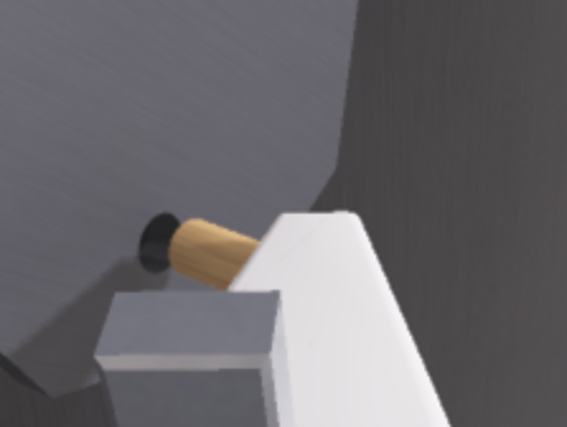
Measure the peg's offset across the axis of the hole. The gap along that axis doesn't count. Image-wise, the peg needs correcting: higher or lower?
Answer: Lower
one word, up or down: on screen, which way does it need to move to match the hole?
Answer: down
